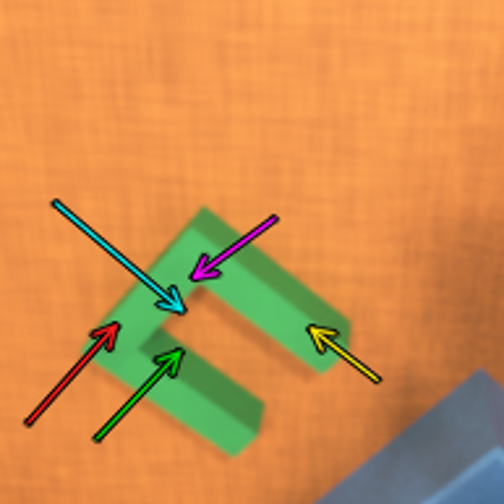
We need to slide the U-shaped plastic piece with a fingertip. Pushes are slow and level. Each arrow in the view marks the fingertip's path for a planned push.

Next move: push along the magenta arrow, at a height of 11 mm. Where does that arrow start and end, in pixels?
From (274, 218) to (194, 277)

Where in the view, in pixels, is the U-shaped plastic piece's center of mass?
(207, 326)

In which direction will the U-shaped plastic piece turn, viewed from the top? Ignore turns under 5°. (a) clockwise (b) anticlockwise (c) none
b
